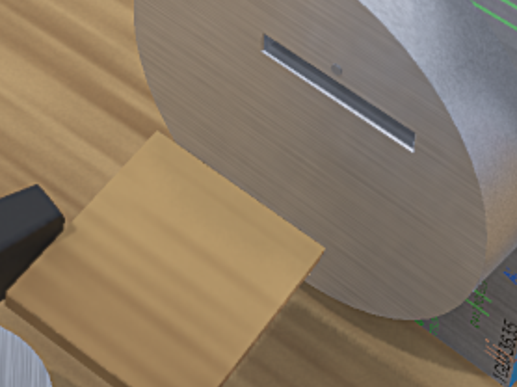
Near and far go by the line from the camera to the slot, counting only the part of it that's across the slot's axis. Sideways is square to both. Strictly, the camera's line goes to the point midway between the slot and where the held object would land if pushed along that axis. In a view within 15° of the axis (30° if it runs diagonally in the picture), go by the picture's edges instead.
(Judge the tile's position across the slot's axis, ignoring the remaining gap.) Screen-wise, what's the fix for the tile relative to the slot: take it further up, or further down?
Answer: Take it further up on the screen.
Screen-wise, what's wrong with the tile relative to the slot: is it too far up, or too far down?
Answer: It's too far down on the screen.
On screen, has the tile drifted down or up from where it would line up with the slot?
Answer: Down
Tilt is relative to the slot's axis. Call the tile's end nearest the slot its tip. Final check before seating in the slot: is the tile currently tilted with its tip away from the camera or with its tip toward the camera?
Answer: It is tilted with its tip 4.1° away from the camera.
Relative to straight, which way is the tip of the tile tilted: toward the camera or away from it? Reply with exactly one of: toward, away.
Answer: away
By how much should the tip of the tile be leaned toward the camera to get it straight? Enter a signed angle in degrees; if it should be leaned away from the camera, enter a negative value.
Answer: 4.1°
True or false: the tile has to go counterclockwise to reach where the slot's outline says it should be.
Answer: True.
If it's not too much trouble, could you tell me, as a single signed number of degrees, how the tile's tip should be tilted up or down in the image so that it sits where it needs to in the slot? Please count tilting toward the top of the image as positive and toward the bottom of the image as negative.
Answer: -7.9°
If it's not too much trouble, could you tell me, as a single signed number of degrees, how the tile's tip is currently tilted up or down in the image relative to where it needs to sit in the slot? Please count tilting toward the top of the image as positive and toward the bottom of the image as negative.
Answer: +7.9°
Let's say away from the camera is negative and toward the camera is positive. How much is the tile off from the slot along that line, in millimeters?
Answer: +2 mm
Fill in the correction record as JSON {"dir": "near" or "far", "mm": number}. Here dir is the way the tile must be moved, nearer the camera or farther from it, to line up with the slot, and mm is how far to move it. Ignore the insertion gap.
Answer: {"dir": "far", "mm": 2}
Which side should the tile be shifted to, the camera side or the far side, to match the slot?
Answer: The far side, 2 mm.
